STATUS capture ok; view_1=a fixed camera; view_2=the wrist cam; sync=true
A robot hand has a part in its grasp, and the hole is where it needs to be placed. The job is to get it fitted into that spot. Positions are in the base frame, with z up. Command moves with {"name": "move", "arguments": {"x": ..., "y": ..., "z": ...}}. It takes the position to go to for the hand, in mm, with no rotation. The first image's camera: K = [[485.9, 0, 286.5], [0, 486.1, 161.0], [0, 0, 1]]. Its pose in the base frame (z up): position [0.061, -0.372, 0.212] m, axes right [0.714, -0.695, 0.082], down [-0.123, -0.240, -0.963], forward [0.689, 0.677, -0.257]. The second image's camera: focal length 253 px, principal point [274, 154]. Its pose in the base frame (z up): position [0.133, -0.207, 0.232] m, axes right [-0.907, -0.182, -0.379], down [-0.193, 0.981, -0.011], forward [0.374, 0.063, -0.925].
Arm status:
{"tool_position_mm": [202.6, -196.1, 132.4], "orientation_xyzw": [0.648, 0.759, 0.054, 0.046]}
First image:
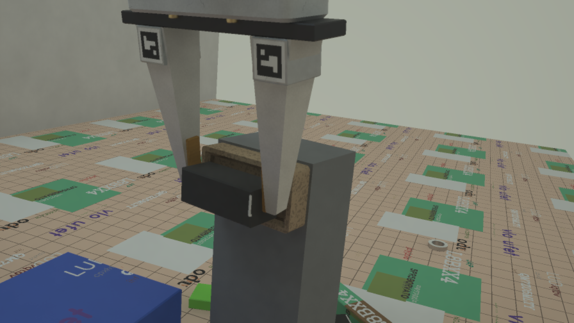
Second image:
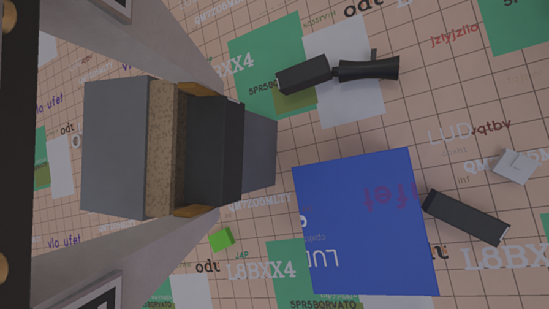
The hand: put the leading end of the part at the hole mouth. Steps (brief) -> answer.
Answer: Now at [202.6, -196.1, 132.4]
Move by [0.2, 0.0, 0.2]
x: 202.6 + 0.2 = 202.8
y: -196.1 + 0.0 = -196.1
z: 132.4 + 0.2 = 132.6
Final answer: {"name": "move", "arguments": {"x": 202.8, "y": -196.1, "z": 132.6}}

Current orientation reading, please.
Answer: [0.648, 0.759, 0.054, 0.046]

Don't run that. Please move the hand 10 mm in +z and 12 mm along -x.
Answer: {"name": "move", "arguments": {"x": 190.6, "y": -196.1, "z": 142.4}}
